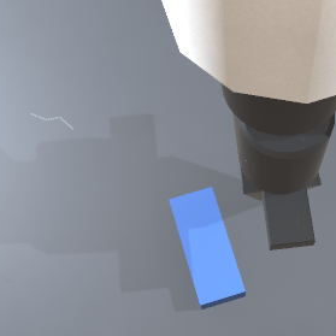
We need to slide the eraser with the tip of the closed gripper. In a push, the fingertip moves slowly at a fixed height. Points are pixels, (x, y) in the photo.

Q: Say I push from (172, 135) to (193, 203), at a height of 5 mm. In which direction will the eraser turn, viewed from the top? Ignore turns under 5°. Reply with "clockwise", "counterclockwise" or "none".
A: none
